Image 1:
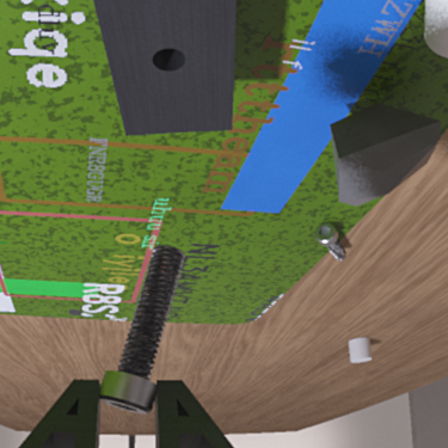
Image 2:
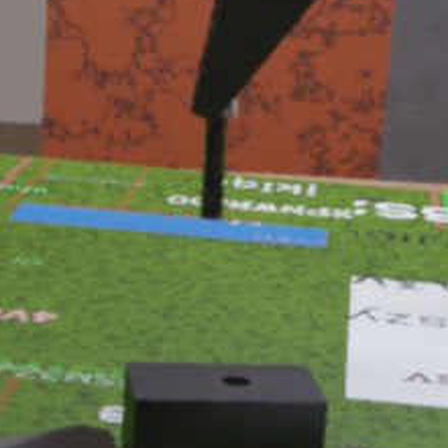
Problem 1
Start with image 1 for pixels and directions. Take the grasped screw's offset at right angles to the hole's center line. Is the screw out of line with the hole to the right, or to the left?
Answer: left
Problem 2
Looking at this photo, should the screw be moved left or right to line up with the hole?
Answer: It should be moved right.
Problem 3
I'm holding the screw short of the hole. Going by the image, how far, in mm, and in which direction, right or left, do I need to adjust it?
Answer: 1.0 mm, right
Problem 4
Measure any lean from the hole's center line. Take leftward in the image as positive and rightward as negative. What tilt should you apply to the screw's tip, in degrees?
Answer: 16°
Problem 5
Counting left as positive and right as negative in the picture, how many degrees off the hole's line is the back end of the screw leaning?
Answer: 16°
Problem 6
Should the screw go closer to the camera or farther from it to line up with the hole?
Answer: Closer
